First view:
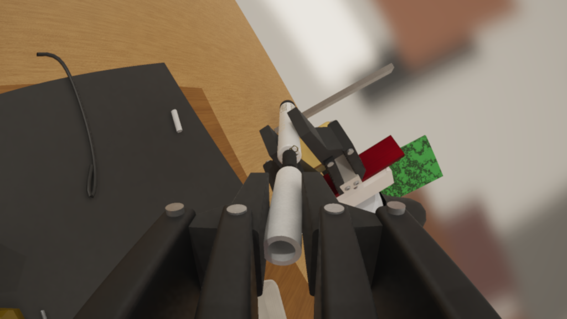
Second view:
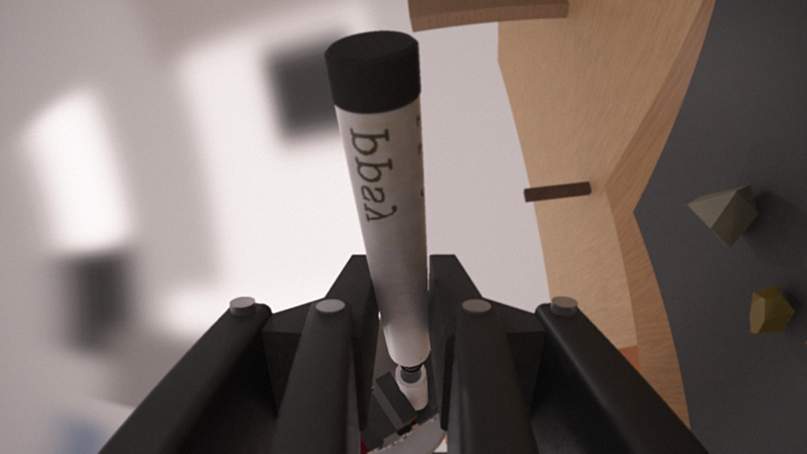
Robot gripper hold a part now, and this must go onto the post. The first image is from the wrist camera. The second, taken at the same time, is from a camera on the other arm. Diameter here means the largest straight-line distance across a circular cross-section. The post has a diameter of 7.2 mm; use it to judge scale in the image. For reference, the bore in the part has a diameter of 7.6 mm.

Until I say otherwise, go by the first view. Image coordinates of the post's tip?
(289, 169)

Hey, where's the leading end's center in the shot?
(289, 178)

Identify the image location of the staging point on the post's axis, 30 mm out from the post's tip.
(291, 210)

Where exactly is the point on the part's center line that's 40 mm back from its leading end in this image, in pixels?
(282, 240)

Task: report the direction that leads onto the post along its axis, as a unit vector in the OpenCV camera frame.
[0.00, -0.46, 0.89]

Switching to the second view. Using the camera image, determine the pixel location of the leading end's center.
(410, 373)

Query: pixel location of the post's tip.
(411, 366)

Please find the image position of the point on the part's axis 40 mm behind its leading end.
(415, 396)

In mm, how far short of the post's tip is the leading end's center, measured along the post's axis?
12 mm

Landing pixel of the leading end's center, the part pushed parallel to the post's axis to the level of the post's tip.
(409, 360)

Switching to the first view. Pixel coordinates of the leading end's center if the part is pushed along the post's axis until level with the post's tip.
(288, 164)

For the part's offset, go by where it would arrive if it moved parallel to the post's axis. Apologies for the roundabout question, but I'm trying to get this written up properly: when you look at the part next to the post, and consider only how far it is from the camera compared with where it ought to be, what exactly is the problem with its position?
It's too close to the camera

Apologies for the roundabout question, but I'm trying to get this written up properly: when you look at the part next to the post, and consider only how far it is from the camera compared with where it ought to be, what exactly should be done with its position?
Move it farther from the camera

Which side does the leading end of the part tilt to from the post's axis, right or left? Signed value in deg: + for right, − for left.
3

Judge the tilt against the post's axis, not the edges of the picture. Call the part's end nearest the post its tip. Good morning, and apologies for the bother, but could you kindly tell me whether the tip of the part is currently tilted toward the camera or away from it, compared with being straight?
Away

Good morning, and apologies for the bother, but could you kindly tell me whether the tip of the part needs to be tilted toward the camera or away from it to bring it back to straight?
Toward

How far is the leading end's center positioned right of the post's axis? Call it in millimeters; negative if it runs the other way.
0

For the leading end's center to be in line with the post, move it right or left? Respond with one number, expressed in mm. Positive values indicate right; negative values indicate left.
0

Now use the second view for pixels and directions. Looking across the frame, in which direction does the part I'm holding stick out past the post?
To the left.
